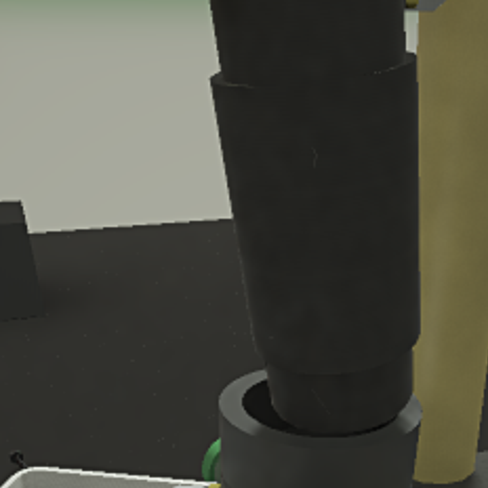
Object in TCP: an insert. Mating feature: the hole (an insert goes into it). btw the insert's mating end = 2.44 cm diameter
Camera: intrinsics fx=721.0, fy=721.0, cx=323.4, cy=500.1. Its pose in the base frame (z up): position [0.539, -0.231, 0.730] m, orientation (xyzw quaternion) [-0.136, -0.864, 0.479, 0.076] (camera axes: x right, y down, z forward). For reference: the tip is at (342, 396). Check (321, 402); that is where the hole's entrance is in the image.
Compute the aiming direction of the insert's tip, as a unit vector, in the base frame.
[-0.12, -0.07, -0.99]
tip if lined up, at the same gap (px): (321, 390)
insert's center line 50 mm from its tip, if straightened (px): (366, 55)
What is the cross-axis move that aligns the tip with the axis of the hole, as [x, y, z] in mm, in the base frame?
[2.7, -3.3, 0.2]
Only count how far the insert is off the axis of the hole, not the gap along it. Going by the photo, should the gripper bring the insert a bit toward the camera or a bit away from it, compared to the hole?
A bit away from the camera, 2.2 mm.
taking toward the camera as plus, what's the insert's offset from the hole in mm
+2.2 mm
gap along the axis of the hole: 2.3 mm
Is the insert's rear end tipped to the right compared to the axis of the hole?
no
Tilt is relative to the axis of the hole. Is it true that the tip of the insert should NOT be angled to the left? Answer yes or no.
no
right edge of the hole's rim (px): (399, 406)
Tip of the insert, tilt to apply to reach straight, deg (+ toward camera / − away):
6.7°
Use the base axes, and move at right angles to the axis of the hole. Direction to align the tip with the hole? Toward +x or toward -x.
+x
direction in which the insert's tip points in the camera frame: [0.09, 0.78, 0.62]
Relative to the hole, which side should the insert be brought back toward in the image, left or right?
Left
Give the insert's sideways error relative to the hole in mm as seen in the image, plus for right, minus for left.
+3.6 mm
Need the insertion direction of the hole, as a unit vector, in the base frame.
[0.05, -0.01, -1.00]
